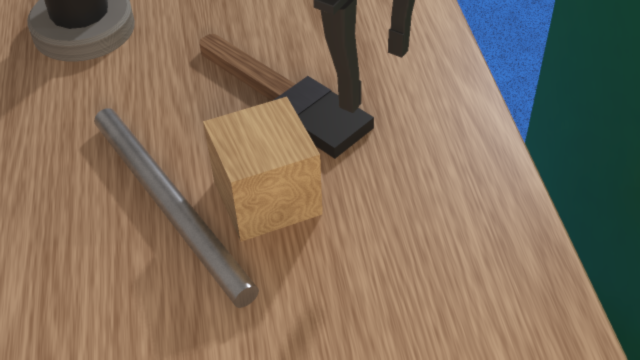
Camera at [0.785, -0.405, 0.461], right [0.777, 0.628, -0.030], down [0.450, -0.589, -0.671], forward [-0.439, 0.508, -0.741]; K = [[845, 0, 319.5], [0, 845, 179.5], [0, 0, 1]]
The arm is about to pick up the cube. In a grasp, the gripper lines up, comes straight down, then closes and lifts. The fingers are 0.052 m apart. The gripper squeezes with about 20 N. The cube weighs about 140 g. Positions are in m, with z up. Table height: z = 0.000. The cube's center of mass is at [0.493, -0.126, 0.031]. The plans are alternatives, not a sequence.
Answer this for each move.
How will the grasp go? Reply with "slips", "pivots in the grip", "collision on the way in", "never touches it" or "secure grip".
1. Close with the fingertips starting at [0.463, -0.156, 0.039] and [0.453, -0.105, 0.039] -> slips
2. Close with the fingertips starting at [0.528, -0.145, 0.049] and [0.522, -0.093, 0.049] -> slips
